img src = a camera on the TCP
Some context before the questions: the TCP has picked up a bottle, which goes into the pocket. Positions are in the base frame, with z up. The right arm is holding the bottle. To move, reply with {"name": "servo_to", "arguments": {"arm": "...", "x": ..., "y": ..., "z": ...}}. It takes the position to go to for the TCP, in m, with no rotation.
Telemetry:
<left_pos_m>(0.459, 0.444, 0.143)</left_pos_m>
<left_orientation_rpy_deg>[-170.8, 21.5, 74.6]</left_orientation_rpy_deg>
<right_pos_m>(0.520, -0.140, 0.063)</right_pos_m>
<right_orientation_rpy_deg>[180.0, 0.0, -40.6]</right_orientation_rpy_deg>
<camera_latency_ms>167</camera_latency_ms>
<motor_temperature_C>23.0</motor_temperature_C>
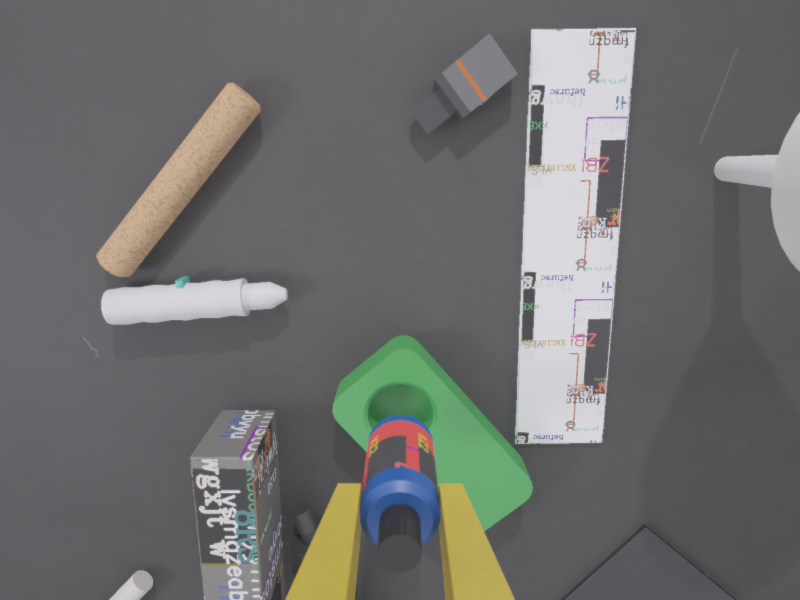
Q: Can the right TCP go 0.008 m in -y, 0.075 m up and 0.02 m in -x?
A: {"name": "servo_to", "arguments": {"arm": "right", "x": 0.500, "y": -0.148, "z": 0.138}}

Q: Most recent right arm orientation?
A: [180.0, 0.0, -40.6]
